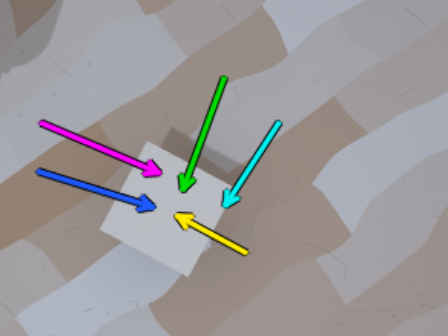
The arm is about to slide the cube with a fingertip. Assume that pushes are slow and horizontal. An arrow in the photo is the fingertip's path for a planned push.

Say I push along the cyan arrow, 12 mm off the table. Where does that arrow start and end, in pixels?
From (278, 122) to (225, 205)

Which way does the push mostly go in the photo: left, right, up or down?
down

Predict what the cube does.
It slides, and turns clockwise by about 45° (seen from above).
